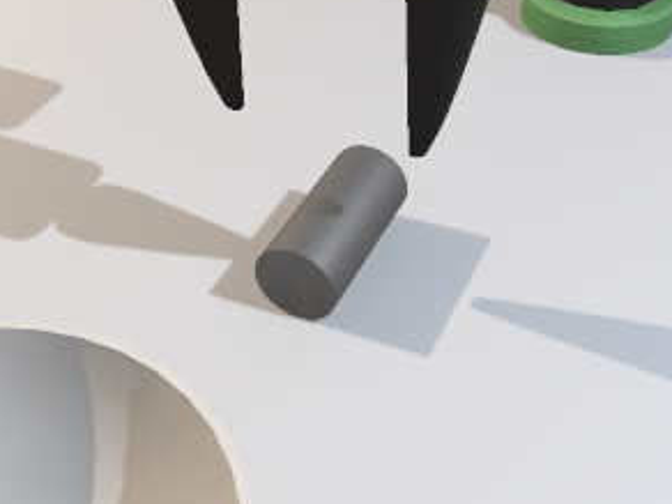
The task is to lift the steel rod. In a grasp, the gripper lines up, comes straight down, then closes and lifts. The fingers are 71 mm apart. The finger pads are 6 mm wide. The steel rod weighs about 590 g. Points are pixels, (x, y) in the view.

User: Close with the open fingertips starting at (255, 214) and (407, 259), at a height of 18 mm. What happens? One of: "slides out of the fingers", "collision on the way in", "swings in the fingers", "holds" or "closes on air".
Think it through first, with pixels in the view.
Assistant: Way in: clear.
The fingers overlap it by 18 mm from their tips.
Width at the pads: 35 mm
Once gripped, the pads press on it about 5° from head-on.
Weight: about 590 g
Center of mass: (334, 229), 5 mm horizontally from the middle of where it's gripped
The pads can hold that.
Answer: holds
